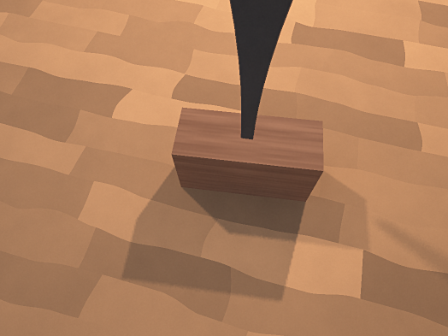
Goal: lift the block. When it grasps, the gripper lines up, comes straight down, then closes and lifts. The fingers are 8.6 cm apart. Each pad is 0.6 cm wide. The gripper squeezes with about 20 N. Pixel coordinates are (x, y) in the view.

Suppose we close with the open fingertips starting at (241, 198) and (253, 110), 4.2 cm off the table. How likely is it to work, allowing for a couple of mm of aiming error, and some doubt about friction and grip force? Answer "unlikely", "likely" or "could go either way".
likely
